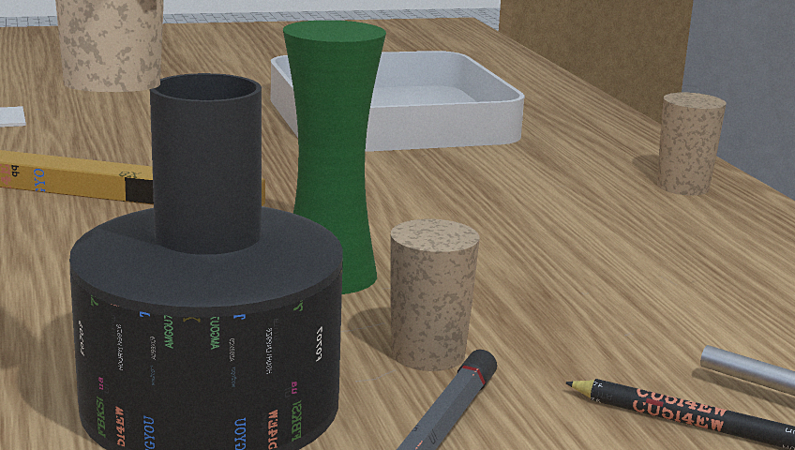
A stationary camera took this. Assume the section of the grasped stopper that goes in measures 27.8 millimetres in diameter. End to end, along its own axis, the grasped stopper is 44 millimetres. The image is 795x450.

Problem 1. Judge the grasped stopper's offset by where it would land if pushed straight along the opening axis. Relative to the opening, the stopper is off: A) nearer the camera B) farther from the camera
A
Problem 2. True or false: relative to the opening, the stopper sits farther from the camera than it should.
False
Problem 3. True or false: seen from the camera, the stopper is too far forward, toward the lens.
True
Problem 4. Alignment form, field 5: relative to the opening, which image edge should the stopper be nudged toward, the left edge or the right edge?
Right edge
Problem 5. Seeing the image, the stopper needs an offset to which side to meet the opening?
The right
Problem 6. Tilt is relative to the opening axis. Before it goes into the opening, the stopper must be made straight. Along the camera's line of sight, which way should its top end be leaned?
Toward the camera
